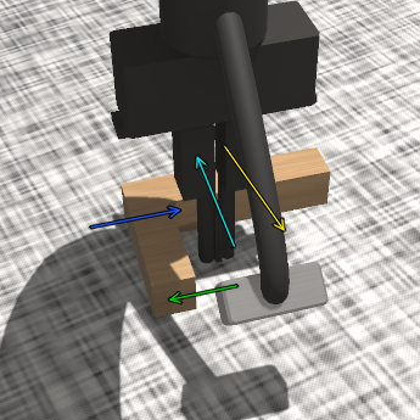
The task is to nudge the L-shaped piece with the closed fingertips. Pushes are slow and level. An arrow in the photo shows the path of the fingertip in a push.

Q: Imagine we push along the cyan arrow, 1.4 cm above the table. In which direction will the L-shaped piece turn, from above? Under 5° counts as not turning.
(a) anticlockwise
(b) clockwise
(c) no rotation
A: a
